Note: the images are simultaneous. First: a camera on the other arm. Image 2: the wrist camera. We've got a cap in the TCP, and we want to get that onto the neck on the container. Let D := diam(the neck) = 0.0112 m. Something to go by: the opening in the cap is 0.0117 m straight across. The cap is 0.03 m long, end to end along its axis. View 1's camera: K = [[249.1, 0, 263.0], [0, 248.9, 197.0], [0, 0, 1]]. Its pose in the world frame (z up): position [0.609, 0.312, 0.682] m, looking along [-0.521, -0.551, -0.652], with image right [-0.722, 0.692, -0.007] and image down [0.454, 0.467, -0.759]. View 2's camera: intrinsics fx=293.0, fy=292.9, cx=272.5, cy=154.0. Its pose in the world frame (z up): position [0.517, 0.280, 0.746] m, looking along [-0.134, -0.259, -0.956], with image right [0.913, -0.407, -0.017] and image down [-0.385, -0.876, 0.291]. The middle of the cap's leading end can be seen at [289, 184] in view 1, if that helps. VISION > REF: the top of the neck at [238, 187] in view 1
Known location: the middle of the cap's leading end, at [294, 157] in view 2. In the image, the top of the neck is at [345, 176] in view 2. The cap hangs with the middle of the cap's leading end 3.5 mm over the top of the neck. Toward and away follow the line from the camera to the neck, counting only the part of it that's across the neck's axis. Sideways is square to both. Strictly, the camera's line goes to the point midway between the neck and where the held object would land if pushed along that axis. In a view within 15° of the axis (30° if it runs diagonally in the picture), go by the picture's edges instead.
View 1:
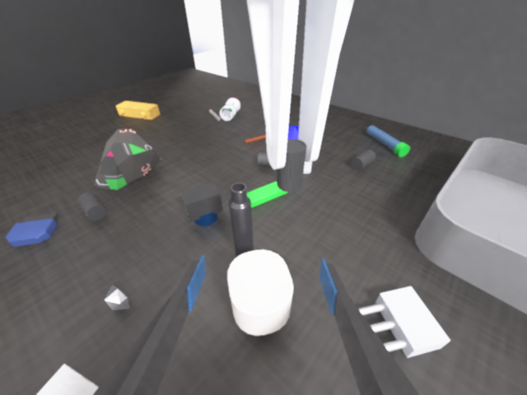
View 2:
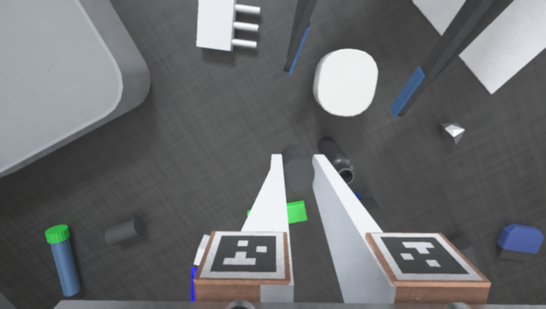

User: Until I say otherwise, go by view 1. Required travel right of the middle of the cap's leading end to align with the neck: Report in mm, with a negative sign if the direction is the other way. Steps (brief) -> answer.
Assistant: Leading end at [289, 184], neck at [238, 187]
Gap along the axis ≈ 3.5 mm
Pushed straight on, it lands at [289, 188]
Its miss has a component of 50.5 px right
Scale that way ≈ 1.45 px/mm
Offset = 50.5 / 1.45 = 34.8 mm
Answer: -34.8
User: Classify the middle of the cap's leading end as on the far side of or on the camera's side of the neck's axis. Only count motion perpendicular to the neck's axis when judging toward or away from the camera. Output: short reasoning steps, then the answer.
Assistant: View 1: leading end at [289, 184], neck at [238, 187]
View 2: leading end at [294, 157], neck at [345, 176]
Let g be the gap along the axis, d the offset away from view 1's camera, and s the offset to the right in view 1
s ≈ 34.8 mm
In view 1 it looks -1.1 mm out along the axis: 0.79 g + 0.61 d - 0.08 s = -1.1
In view 2 it looks -20.0 mm across the axis (right is positive): -0.79 d - 0.62 s = -20.0
Solving: g = 3.7 mm, d = -2.0 mm
Answer: camera's side
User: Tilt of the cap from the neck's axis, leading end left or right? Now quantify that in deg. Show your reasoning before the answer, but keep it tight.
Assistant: Leading end at [289, 184]
20 mm back along its center line: [291, 159]
If it were straight, that would be at [291, 159]
The difference has a component of 0.2 px left
At about 1.6 px/mm, that's 0.2 / 1.6 = 0.1 mm
Its back end leans asin(0.1 / 20) = 0° that way
Answer: 0°
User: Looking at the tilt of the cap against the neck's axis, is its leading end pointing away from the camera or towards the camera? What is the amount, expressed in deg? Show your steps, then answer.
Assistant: If it were straight, the cap would be seen about 53° from end-on
It's seen about 52° from end-on
Its back end leans 53 - 52 = 1° towards the camera, so its leading end points away from the camera
Answer: away, 1°
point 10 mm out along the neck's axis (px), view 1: [237, 175]
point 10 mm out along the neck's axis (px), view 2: [349, 182]
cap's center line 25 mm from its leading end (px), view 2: [297, 171]
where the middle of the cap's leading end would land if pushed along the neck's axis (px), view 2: [294, 155]
